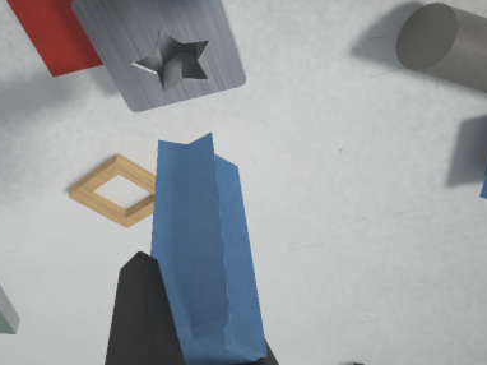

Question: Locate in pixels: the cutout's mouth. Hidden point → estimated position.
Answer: [174, 62]
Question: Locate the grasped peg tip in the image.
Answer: [192, 158]
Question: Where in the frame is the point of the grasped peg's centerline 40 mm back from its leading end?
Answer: [197, 316]
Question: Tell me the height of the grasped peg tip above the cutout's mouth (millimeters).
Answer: 43.9 mm
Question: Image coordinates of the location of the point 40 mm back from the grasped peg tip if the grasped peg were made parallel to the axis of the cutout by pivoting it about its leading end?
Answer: [203, 326]
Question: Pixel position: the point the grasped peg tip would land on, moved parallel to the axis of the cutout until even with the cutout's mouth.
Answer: [186, 59]
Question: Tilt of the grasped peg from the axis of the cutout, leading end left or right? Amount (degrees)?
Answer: Right, 1°
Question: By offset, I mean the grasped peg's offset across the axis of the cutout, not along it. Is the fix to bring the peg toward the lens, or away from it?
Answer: Away from the lens, 1.2 mm.
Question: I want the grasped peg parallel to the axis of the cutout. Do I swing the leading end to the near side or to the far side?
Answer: Near side
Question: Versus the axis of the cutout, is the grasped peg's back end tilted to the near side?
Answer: Yes
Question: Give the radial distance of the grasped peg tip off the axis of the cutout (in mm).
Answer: 4.2 mm
